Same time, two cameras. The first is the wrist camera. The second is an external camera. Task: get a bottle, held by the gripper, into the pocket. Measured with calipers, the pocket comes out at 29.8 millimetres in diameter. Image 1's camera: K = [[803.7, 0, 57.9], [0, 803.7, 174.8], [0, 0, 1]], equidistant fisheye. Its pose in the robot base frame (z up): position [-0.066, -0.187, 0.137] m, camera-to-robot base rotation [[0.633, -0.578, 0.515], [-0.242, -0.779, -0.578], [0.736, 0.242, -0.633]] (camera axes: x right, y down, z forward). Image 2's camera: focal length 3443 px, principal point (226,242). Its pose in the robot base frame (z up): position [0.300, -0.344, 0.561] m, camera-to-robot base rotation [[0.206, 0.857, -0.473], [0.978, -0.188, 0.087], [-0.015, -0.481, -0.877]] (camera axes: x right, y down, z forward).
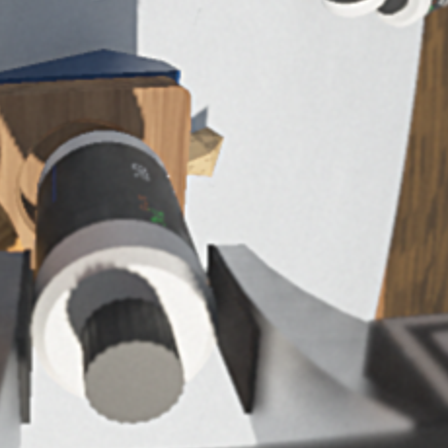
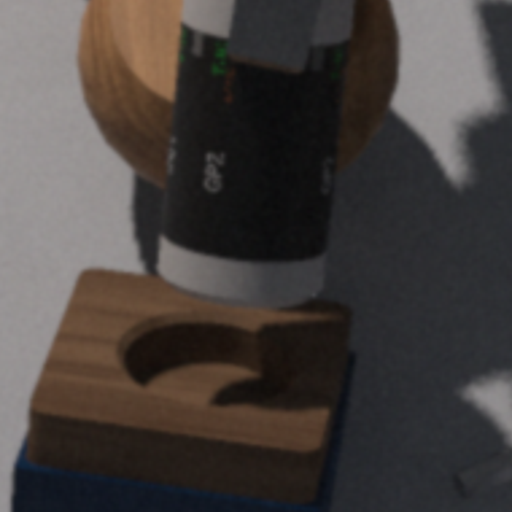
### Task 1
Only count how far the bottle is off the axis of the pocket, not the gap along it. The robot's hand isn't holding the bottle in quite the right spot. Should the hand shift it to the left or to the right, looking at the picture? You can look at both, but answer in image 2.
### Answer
It should shift it to the left.
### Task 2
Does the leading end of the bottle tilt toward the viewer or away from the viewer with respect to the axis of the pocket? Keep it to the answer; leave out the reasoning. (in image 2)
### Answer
Toward
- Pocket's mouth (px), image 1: (83,185)
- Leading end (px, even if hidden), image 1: (103,191)
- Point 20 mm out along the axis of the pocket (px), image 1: (109,218)
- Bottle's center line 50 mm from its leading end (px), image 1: (123,312)
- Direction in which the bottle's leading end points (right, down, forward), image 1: [-0.01, -0.36, 0.93]
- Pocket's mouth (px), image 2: (209,357)
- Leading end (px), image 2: (239,287)
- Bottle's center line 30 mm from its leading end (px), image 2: (256,119)
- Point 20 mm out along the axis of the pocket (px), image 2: (218,257)
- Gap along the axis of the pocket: 14.7 mm
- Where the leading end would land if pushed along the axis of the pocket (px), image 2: (232,360)
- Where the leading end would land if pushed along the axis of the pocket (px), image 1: (84,168)
